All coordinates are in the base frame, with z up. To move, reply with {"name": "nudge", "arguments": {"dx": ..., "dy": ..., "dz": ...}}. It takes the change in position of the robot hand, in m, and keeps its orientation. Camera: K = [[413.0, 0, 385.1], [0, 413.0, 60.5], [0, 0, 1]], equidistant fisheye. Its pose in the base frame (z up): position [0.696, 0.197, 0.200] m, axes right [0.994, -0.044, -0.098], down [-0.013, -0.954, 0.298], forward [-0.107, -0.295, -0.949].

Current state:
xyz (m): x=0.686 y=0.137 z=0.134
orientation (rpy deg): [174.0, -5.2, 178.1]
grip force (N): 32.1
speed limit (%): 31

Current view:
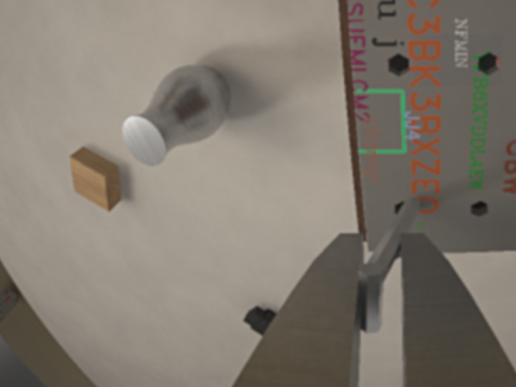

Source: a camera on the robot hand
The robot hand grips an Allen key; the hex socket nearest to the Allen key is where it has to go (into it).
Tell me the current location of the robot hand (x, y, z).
x=0.686 y=0.137 z=0.134
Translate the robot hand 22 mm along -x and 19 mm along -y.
{"name": "nudge", "arguments": {"dx": -0.022, "dy": -0.019, "dz": 0.000}}
